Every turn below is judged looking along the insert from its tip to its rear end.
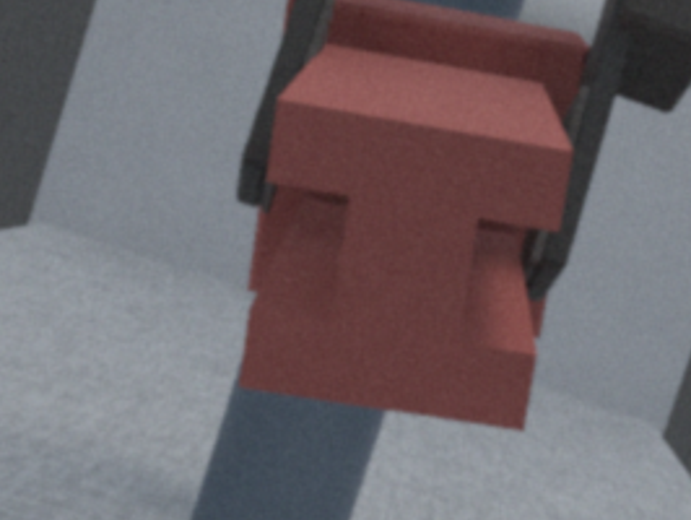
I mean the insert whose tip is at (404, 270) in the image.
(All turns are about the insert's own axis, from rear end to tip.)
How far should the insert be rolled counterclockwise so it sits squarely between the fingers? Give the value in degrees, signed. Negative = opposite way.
-9
